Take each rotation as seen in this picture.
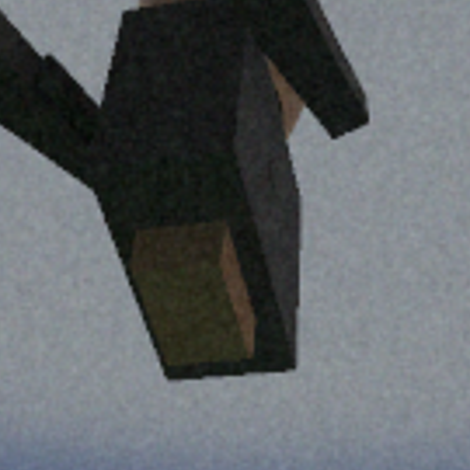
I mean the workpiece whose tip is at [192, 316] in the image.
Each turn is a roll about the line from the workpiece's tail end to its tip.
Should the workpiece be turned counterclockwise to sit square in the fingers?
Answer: Yes

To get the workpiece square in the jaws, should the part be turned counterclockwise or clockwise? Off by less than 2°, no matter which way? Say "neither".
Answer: Counterclockwise

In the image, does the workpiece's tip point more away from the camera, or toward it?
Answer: Toward
